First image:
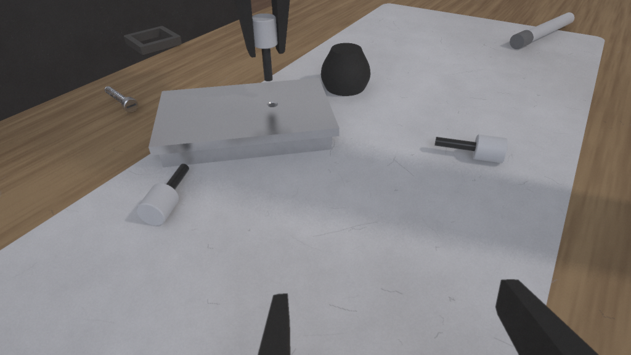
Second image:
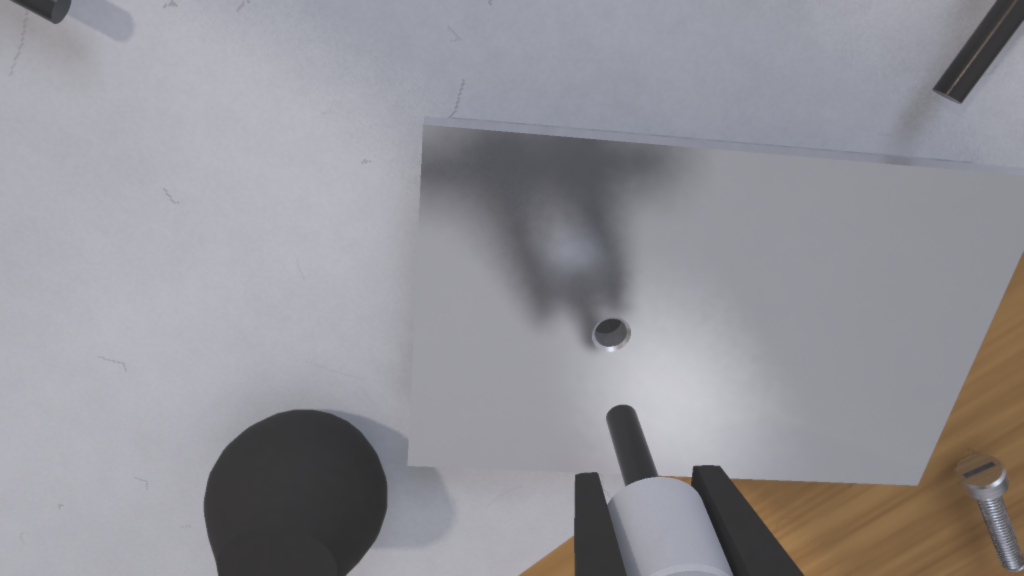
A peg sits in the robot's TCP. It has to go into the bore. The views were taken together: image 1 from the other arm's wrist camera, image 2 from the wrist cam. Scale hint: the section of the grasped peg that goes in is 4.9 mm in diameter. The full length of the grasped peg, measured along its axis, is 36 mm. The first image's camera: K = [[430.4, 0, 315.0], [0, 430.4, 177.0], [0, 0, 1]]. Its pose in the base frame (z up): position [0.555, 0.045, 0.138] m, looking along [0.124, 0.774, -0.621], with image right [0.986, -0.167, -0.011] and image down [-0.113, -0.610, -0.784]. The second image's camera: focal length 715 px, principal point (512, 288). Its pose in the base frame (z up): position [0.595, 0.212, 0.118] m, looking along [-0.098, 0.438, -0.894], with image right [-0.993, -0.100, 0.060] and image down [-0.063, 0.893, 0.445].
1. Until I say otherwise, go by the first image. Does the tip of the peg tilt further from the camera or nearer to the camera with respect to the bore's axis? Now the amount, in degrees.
0°
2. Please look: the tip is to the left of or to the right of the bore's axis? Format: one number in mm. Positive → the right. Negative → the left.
-1.0
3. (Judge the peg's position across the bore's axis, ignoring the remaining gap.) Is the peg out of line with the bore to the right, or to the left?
left
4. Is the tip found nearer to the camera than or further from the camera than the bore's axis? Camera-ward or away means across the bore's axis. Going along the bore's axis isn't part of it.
further
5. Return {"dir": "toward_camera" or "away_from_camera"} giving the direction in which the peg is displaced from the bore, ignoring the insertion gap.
{"dir": "away_from_camera"}
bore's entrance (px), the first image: (272, 104)
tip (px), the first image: (268, 79)
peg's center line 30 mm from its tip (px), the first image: (264, 27)
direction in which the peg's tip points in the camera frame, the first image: [0.01, 0.79, 0.62]
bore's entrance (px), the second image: (611, 334)
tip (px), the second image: (621, 417)
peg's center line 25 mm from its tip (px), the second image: (659, 537)
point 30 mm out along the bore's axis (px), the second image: (653, 450)
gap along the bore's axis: 12.0 mm
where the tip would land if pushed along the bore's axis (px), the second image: (607, 375)
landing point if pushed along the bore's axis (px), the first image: (270, 98)
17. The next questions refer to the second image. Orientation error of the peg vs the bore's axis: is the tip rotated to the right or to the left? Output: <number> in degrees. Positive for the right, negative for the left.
0
